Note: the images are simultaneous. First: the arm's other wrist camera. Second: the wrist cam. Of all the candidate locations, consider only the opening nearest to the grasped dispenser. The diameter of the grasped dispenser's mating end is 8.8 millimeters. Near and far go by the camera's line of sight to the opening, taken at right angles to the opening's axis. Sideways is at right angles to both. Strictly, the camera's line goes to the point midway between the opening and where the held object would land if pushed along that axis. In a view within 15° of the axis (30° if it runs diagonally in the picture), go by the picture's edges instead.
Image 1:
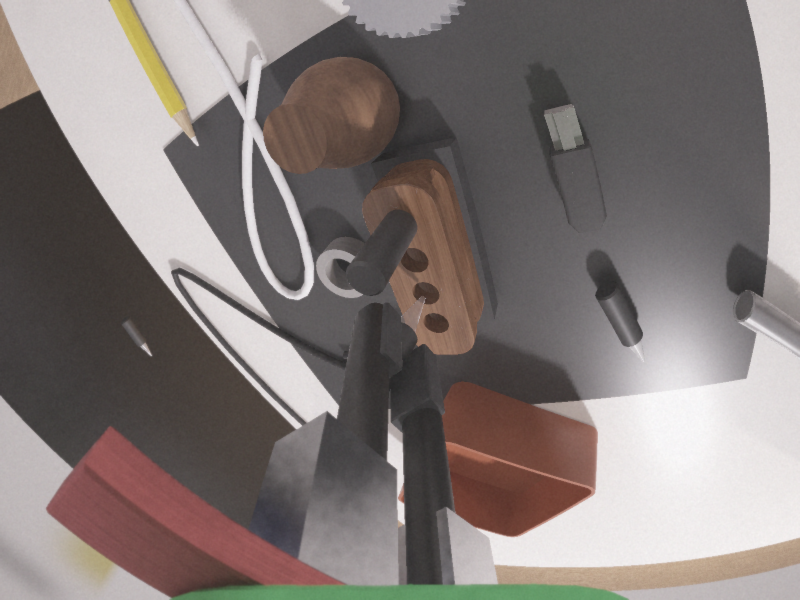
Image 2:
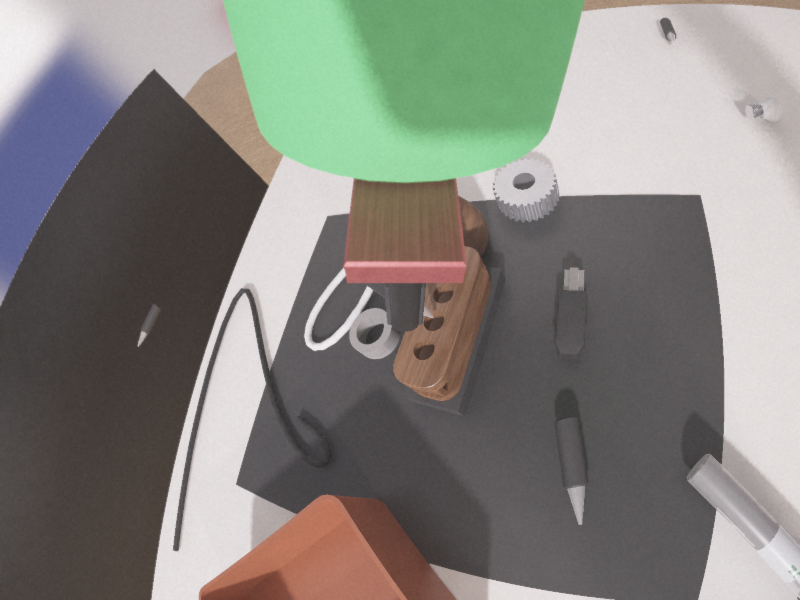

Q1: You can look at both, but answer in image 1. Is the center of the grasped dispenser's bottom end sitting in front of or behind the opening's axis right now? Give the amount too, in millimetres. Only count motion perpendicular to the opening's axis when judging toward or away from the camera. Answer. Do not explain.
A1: 1 mm in front
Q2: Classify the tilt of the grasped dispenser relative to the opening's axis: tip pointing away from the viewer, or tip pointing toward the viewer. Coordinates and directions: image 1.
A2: toward
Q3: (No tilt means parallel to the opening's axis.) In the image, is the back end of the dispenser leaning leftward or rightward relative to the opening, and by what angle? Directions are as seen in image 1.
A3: Leftward, 5.4°
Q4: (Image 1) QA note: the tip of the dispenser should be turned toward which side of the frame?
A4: Left
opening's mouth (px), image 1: (425, 293)
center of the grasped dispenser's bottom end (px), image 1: (423, 297)
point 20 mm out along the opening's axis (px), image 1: (411, 326)
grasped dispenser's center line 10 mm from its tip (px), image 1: (412, 315)
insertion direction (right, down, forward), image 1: [0.31, -0.62, 0.72]
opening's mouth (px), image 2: (433, 321)
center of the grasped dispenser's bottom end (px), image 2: (432, 316)
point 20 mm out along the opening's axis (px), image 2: (418, 303)
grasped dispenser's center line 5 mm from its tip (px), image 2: (427, 312)
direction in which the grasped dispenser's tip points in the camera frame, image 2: [0.57, 0.42, 0.71]
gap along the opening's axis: 4 mm
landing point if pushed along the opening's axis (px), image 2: (434, 319)
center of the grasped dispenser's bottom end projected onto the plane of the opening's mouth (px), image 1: (425, 291)
